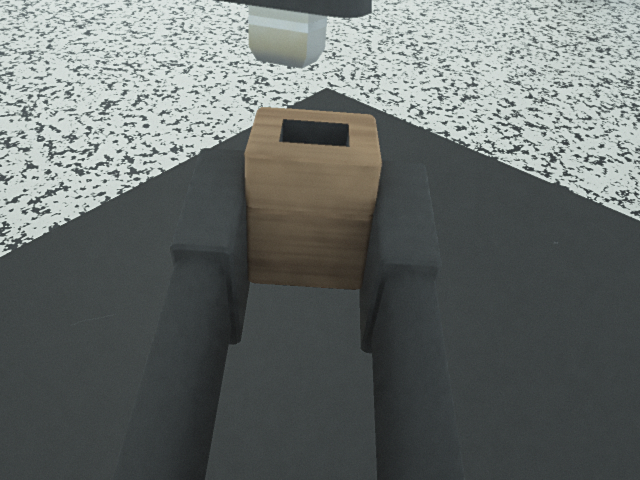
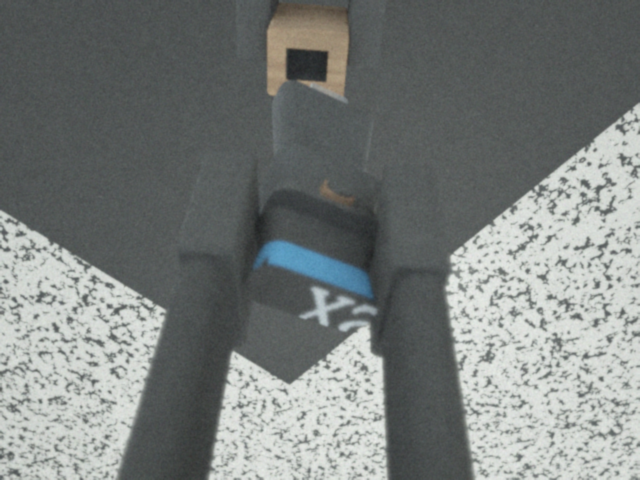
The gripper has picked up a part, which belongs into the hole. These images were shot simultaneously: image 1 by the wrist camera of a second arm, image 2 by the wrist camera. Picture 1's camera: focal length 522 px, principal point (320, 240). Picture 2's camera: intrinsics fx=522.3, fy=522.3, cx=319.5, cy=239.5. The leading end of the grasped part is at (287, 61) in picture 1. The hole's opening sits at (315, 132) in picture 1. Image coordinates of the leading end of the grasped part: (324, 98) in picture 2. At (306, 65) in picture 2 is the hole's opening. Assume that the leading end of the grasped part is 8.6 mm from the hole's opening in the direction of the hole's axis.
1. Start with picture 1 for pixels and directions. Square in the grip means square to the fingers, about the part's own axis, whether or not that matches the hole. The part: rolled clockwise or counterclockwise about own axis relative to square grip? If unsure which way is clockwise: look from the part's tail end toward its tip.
Clockwise

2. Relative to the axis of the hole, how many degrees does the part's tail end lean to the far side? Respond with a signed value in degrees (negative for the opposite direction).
5

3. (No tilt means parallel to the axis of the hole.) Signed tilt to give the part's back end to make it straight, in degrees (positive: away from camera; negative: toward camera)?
-5°

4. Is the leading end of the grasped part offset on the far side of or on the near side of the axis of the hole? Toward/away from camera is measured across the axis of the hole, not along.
Far side

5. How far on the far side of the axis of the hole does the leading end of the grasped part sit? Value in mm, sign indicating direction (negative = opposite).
4.6

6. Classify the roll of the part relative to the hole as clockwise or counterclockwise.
Clockwise
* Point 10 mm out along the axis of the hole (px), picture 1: (319, 64)
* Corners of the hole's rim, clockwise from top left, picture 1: (283, 118), (348, 123), (349, 147), (278, 141)
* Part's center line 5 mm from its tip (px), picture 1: (288, 23)
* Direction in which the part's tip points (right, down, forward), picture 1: [-0.06, 0.84, 0.53]
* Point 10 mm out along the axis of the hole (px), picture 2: (304, 80)
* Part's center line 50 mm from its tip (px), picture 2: (314, 249)
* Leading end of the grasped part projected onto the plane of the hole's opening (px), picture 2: (325, 85)
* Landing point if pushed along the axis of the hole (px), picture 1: (285, 117)
